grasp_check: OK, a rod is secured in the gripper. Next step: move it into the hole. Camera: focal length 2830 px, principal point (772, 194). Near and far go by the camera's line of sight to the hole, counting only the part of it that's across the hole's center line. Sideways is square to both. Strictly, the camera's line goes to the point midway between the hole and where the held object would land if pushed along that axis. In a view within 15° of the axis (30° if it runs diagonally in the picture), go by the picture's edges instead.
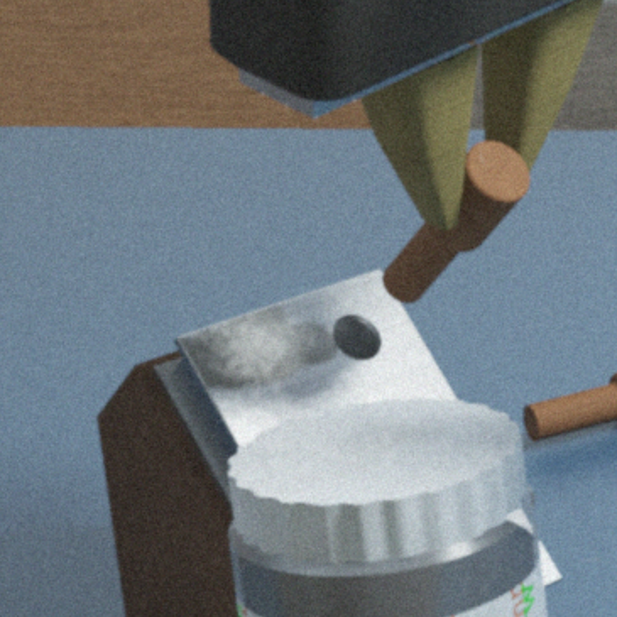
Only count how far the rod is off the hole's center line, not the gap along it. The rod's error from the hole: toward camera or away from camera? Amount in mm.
Away from camera, 0.8 mm.
